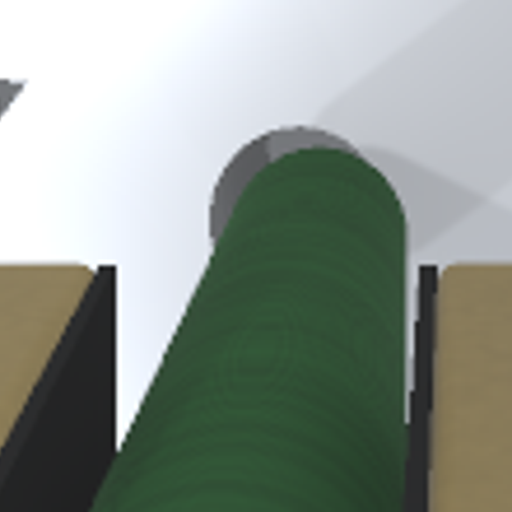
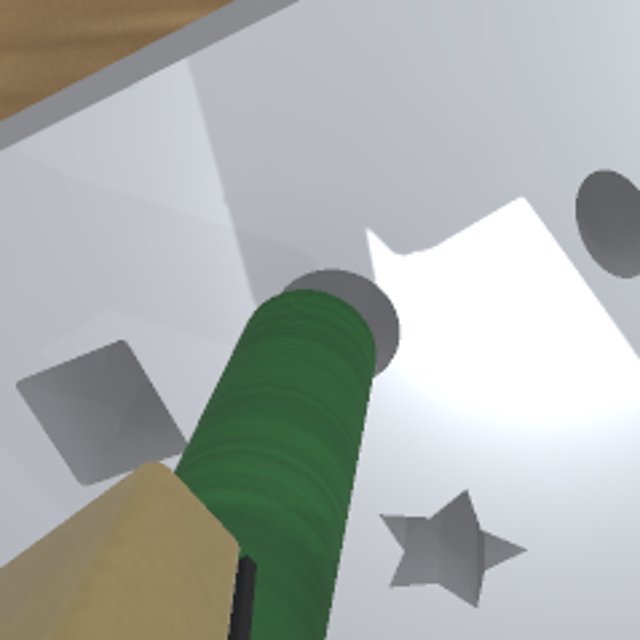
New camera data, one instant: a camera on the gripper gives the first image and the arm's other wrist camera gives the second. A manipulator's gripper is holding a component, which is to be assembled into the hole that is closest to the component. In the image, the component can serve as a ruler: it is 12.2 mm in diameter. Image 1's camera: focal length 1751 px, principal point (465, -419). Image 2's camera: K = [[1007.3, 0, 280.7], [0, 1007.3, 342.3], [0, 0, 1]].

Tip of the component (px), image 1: (318, 240)
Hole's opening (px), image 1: (297, 218)
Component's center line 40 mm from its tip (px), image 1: (272, 440)
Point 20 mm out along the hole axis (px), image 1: (266, 275)
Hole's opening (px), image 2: (334, 330)
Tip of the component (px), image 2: (308, 352)
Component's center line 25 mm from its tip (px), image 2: (256, 508)
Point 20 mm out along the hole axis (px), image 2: (303, 440)
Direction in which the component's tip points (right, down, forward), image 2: [0.16, -0.41, 0.90]
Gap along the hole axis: 8.3 mm
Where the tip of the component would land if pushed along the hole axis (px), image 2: (320, 313)
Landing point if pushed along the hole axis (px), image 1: (327, 218)
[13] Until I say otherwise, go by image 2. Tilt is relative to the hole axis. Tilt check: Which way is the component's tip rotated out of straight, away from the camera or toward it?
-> The tip is rotated 3° away from the camera.
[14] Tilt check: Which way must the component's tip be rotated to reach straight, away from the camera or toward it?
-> The tip must be rotated 3° toward the camera.
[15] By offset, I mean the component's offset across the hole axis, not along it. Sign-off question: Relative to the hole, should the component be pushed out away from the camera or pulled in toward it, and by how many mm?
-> Out away from the camera, 1.3 mm
